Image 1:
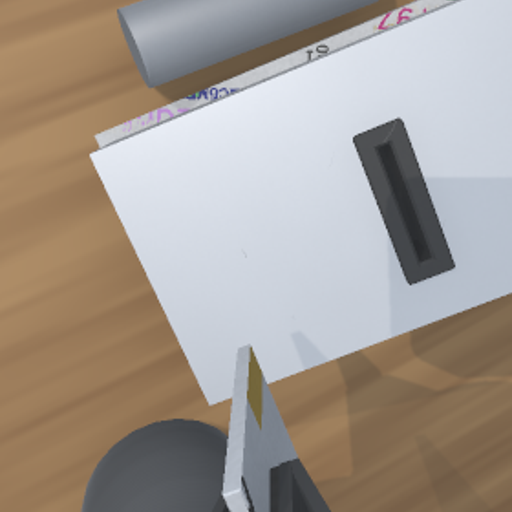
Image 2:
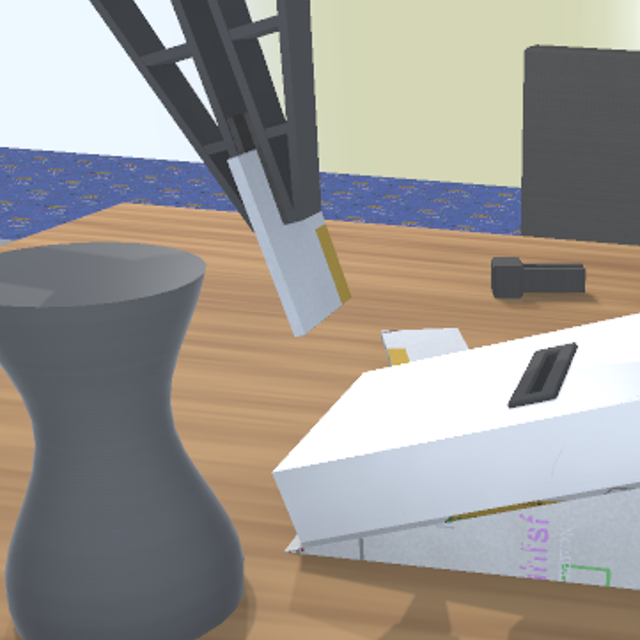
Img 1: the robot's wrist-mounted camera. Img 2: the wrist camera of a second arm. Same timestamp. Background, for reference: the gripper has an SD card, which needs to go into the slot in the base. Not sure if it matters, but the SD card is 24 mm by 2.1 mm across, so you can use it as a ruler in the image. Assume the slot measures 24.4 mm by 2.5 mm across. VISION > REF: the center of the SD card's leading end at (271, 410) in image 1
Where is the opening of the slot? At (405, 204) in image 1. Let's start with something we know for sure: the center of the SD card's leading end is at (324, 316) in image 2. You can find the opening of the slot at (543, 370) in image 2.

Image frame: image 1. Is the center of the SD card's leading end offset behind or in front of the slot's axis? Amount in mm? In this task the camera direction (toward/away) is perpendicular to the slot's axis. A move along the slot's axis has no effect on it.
18.6 mm behind
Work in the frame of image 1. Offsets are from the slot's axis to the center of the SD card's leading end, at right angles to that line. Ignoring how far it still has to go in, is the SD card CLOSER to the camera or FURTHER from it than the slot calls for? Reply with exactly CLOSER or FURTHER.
FURTHER
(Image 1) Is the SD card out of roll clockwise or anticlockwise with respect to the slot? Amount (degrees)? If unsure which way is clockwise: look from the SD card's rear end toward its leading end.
1.3° clockwise
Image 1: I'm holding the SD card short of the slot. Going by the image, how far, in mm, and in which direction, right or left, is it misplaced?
32.8 mm, left
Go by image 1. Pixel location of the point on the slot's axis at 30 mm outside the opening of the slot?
(453, 257)
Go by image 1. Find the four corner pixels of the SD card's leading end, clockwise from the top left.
(237, 347), (250, 343), (303, 469), (291, 473)
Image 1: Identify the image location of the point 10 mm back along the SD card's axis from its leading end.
(271, 450)
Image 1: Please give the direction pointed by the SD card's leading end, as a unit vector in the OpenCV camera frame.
[-0.01, -0.21, 0.98]
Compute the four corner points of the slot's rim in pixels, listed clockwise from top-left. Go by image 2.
(547, 352), (558, 350), (539, 390), (527, 393)
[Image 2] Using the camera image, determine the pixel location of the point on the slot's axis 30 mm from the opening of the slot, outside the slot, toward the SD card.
(502, 227)
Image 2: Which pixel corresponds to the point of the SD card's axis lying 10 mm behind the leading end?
(306, 265)
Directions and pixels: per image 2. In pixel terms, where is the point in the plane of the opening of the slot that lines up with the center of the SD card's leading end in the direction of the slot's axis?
(367, 431)
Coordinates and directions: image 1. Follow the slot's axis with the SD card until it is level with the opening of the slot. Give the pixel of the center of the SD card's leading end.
(270, 339)
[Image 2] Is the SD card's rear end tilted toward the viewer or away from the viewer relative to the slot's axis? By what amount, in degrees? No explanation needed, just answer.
0.0°
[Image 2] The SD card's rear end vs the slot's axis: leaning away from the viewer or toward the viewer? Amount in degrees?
0.0°
